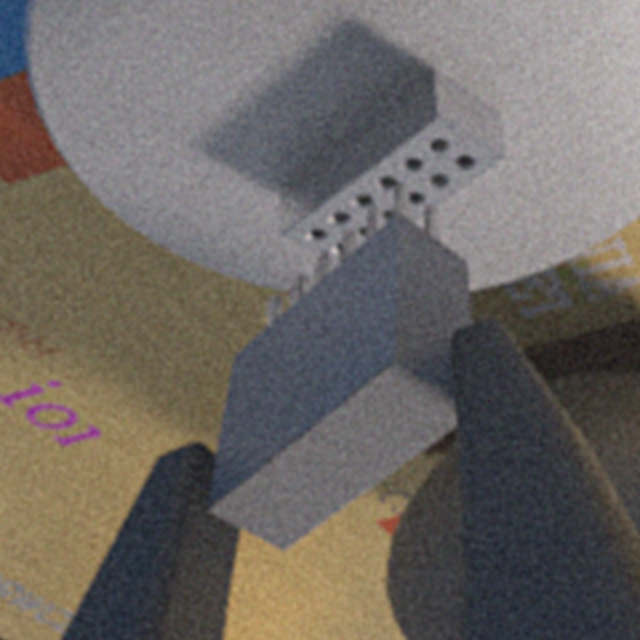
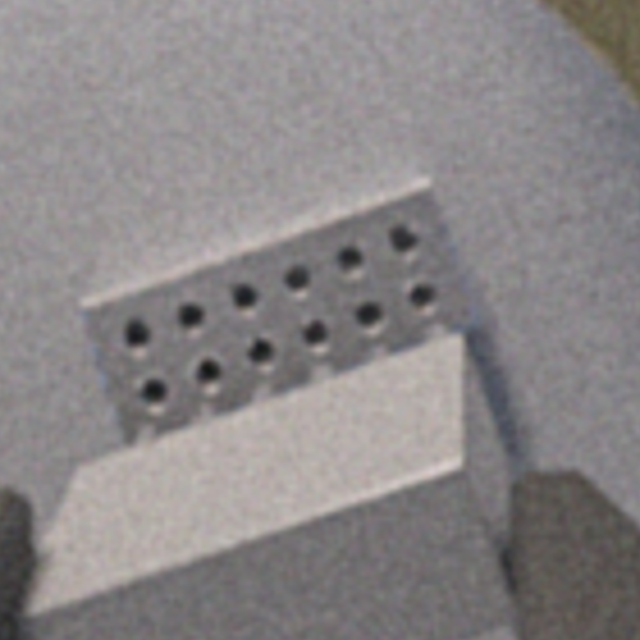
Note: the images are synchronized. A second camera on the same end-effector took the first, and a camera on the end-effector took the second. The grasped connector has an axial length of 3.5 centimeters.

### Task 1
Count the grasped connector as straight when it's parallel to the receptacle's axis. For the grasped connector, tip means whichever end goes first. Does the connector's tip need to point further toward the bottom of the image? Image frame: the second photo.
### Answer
Yes
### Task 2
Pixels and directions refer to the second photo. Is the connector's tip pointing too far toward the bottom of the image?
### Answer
No
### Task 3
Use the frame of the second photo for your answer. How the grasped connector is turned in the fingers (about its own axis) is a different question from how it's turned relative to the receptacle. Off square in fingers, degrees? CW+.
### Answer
-17°
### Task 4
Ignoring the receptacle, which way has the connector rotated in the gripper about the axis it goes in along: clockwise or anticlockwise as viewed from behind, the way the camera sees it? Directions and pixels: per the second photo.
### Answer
anticlockwise
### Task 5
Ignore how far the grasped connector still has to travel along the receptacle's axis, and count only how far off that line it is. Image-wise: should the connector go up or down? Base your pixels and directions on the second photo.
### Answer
Up
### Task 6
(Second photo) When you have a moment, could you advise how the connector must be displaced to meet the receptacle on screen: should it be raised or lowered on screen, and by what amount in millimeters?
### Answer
Raised, 6.6 mm
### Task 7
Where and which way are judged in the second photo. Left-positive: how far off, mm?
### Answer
-2.5 mm
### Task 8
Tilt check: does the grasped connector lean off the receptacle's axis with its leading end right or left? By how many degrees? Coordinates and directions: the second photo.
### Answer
Right, 3 degrees
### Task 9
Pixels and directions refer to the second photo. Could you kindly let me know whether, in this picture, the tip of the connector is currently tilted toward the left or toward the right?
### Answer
The tip is tilted toward the right.
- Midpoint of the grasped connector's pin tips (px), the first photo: (351, 256)
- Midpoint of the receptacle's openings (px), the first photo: (388, 200)
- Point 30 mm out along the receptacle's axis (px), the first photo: (396, 382)
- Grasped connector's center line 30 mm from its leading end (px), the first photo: (338, 430)
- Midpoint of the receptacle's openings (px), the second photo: (280, 315)
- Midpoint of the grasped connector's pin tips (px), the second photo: (304, 415)
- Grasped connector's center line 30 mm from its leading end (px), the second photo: (270, 587)
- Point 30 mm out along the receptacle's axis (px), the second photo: (268, 357)
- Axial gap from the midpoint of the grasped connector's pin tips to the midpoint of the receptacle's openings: 13.5 mm
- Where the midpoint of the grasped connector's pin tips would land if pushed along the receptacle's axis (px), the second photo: (307, 391)
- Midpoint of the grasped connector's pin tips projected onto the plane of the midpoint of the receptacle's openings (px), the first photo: (351, 179)
